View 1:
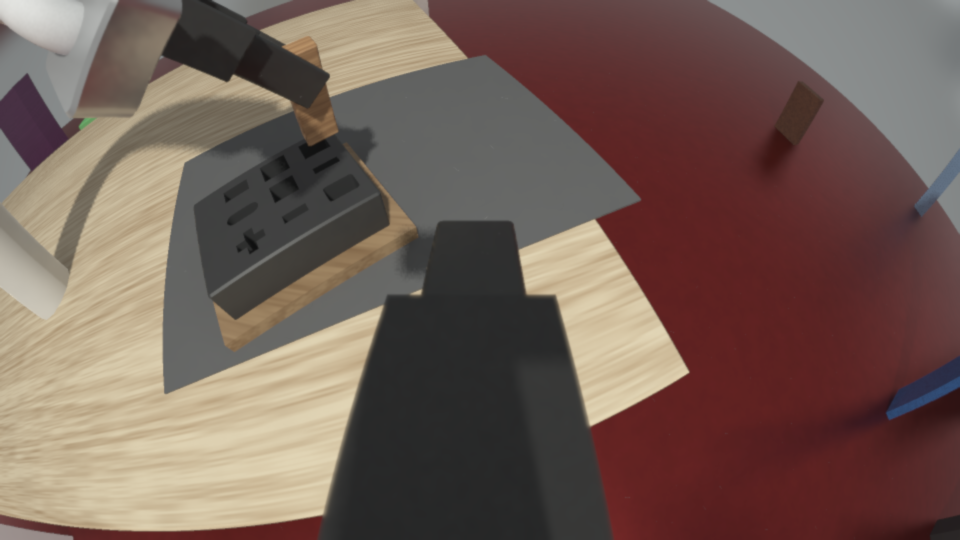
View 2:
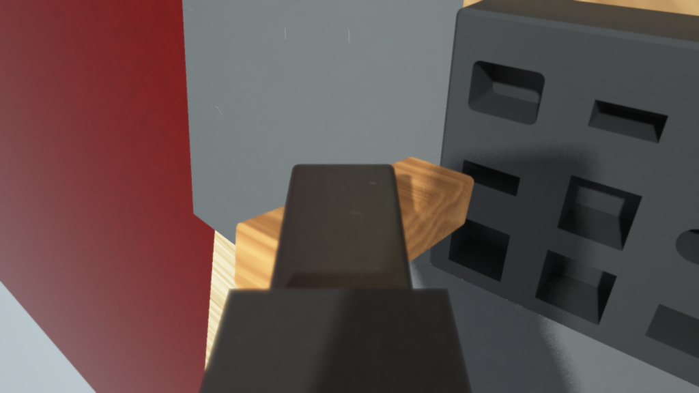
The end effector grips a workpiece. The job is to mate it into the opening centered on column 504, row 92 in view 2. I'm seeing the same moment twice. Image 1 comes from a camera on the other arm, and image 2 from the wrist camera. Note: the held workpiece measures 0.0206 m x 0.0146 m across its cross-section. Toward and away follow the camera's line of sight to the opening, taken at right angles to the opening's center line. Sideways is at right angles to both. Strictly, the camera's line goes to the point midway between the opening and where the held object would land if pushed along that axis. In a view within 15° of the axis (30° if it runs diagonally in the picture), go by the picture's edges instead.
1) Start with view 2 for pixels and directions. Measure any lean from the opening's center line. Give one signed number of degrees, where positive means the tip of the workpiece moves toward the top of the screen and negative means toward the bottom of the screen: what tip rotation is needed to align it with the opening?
7

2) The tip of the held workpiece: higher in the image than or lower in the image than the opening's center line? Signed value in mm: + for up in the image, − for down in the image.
-10.1

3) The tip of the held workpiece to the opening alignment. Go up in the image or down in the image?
Up

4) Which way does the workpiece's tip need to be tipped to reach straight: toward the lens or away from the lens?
Toward the lens, by 9°.

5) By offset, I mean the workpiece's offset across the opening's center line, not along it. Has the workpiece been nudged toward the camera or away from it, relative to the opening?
Away from it

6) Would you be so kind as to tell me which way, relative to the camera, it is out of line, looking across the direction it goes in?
Away from the camera
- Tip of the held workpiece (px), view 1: x=320, y=132
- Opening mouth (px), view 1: x=341, y=187
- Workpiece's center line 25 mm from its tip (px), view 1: x=310, y=103
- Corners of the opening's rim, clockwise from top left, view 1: x=321, y=188, x=351, y=173, x=360, y=185, x=330, y=202
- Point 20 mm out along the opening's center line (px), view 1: x=331, y=164
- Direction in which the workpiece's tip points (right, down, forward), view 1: [-0.10, 0.39, 0.91]
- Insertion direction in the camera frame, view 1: [0.01, 0.54, 0.84]
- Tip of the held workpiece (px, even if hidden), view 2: x=436, y=190
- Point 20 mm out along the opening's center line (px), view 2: x=474, y=113
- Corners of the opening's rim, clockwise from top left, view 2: x=473, y=59, x=546, y=74, x=535, y=126, x=467, y=109
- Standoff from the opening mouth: 32.1 mm
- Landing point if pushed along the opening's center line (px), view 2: x=485, y=148
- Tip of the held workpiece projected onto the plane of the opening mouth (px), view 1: x=334, y=170
